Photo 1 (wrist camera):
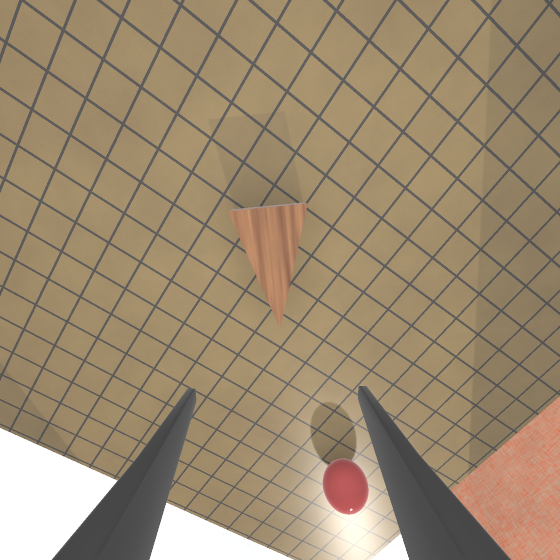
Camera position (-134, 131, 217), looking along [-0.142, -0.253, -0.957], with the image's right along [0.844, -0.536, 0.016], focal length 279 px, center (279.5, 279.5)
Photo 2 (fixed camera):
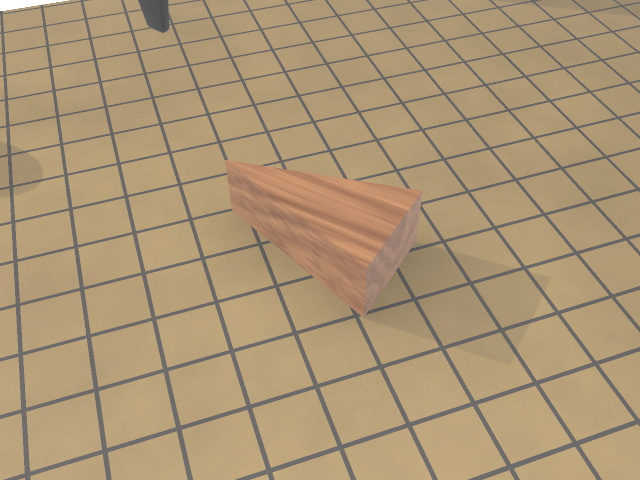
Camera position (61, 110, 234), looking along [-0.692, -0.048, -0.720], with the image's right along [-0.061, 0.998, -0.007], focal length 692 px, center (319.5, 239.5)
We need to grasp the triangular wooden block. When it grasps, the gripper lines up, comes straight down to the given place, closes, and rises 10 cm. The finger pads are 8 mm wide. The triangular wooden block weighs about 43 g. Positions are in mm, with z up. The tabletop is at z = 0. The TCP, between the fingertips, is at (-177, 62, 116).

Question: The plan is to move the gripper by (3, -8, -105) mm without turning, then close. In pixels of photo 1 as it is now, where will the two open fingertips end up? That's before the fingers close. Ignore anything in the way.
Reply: (240, 310) and (328, 309)

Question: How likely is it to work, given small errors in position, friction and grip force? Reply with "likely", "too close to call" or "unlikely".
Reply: likely
